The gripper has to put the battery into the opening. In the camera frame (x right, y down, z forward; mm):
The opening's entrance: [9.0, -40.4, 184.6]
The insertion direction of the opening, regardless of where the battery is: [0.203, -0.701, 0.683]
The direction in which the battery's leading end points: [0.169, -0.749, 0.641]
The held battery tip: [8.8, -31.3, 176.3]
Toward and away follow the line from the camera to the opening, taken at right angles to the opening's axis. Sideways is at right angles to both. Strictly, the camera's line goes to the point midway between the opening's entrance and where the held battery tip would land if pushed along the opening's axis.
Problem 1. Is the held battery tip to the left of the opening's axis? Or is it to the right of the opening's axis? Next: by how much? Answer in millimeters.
2.4 mm right
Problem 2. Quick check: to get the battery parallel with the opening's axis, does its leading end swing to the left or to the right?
right
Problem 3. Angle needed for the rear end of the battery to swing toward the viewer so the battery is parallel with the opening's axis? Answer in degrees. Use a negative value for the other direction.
3
